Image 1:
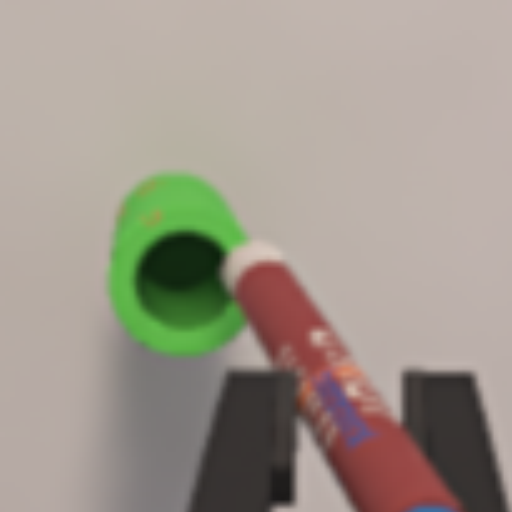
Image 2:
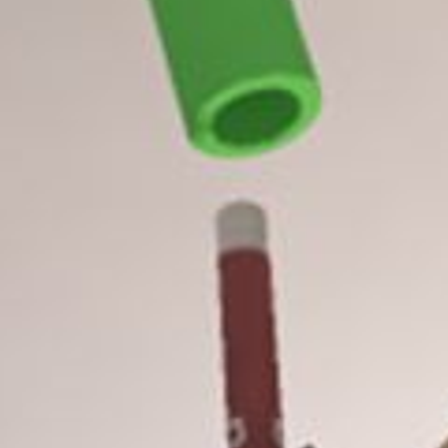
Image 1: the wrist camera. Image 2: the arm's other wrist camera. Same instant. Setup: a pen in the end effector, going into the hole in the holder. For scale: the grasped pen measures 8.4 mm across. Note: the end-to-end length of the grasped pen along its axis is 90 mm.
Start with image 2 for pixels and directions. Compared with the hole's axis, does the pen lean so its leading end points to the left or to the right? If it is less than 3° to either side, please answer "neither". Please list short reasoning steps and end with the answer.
Leading end at x=240, y=211
30 mm back along its center line: x=252, y=386
If it were straight, that would be at x=291, y=385
The difference has a component of 37.6 px to the left
At about 6.73 px/mm, that's 37.6 / 6.73 = 5.6 mm
Its back end leans asin(5.6 / 30) = 11° that way, so its leading end points to the right
Answer: right
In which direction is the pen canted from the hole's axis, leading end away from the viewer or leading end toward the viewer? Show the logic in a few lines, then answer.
If it were straight, the pen would be seen about 62° from end-on
It's seen about 57° from end-on
Its back end leans 62 - 57 = 5° toward the viewer, so its leading end points away from the viewer
Answer: away
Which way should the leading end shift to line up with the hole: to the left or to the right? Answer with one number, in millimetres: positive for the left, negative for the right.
-6.3
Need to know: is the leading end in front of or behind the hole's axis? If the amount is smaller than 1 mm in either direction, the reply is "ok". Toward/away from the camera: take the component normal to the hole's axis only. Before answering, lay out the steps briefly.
Leading end at x=240, y=211, hole at x=255, y=119
Gap along the axis ≈ 10.5 mm
Pushed straight in, it lands at x=224, y=154
Its miss has a component of 23.8 px away from the viewer
Scale that way ≈ 3.44 px/mm
Offset = 23.8 / 3.44 = 6.9 mm
Answer: behind
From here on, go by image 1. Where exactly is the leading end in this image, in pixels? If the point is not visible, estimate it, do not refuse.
x=252, y=269
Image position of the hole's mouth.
x=185, y=282
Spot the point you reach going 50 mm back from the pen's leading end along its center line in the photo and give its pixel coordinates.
x=344, y=413
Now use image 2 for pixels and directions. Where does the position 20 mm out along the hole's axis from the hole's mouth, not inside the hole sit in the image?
x=290, y=233
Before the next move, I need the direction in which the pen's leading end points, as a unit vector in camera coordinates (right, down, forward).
[-0.06, -0.93, 0.35]
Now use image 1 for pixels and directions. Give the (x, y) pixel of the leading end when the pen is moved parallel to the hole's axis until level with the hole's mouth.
x=247, y=259
